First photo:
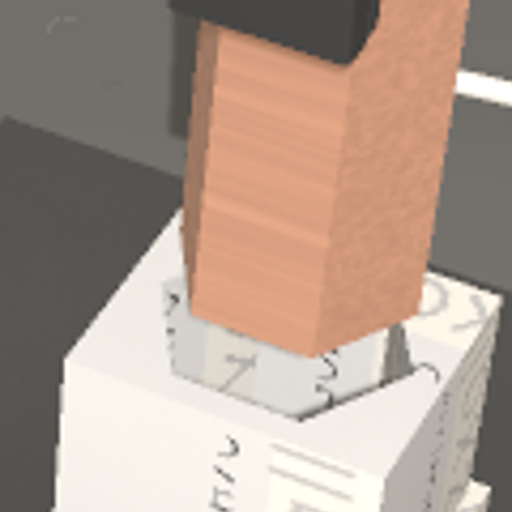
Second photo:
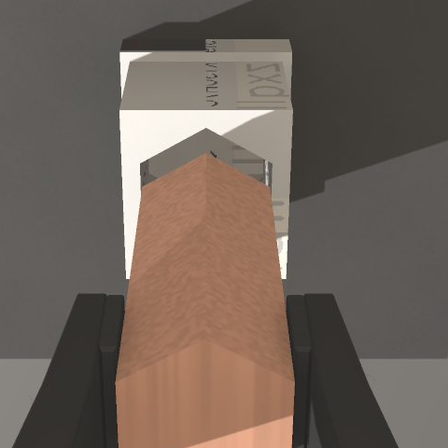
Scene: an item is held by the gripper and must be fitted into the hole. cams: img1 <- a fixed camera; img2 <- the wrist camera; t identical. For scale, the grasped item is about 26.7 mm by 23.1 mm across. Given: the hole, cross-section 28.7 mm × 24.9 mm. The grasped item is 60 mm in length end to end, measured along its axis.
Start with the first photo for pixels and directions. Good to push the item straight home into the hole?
Yes. It's lined up and straight, so guide it straight in.
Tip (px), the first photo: (297, 271)
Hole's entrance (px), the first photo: (285, 328)
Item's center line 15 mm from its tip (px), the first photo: (312, 158)
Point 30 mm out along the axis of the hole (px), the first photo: (313, 102)
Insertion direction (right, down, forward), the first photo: [0.01, 0.75, 0.66]
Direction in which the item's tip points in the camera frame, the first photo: [0.01, 0.75, 0.66]
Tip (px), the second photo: (206, 219)
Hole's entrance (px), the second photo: (206, 198)
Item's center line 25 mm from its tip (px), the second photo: (205, 289)
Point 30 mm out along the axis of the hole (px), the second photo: (206, 276)
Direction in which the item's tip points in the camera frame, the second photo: [0.00, -0.45, 0.89]
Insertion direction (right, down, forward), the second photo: [0.00, -0.45, 0.89]
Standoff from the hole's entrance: 8 mm
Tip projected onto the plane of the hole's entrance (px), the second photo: (206, 200)
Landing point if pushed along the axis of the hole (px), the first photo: (290, 329)

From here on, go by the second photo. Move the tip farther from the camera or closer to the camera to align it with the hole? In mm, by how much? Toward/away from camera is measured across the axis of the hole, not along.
1 mm closer
